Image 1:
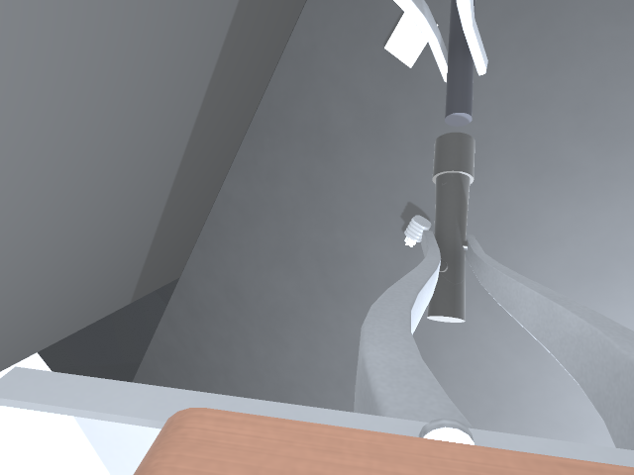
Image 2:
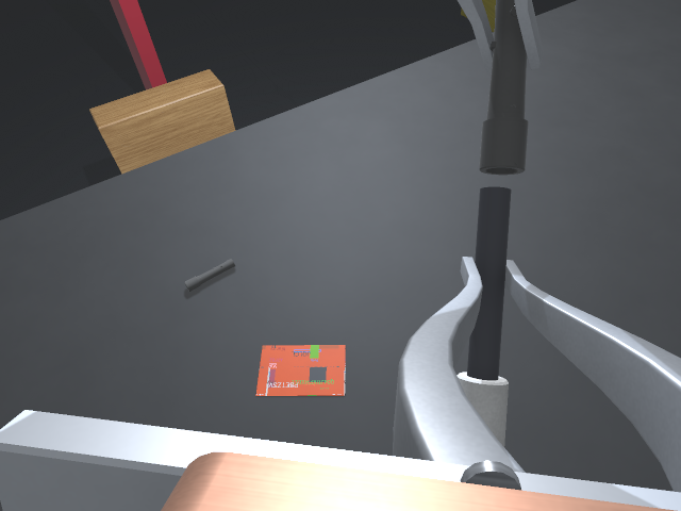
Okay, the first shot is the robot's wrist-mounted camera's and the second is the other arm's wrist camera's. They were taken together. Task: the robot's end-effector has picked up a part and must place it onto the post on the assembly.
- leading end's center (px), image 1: x=454, y=141
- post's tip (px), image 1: x=458, y=119
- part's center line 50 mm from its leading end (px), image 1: x=447, y=290
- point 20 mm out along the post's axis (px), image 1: x=456, y=176
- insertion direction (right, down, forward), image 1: [0.12, -0.96, 0.26]
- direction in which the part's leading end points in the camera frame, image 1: [0.14, -0.95, 0.29]
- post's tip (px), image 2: x=495, y=189
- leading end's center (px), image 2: x=501, y=171
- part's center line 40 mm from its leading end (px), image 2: x=511, y=34
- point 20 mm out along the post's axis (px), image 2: x=500, y=120
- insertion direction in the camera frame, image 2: [-0.08, 1.00, -0.04]
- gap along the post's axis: 6.2 mm
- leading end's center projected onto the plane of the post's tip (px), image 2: x=500, y=192
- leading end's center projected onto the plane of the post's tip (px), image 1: x=455, y=125

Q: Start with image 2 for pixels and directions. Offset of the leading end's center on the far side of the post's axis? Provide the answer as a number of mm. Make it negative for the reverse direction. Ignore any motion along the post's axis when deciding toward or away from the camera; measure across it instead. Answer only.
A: 3.2

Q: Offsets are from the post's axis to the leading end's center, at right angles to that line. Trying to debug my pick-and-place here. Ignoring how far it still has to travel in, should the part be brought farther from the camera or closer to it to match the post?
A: Closer

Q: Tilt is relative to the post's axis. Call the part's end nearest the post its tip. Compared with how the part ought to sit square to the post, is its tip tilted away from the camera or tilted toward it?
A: Away from the camera

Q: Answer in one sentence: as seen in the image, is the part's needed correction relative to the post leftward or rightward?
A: Its needed correction is leftward.

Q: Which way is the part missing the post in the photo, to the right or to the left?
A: It's missing it to the right.

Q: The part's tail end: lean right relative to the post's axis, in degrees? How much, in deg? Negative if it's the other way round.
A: 0

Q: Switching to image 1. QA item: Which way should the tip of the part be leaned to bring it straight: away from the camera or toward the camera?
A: The tip should be leaned 2° toward the camera.

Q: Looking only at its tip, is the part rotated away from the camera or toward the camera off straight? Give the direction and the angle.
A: Away from the camera, 2°
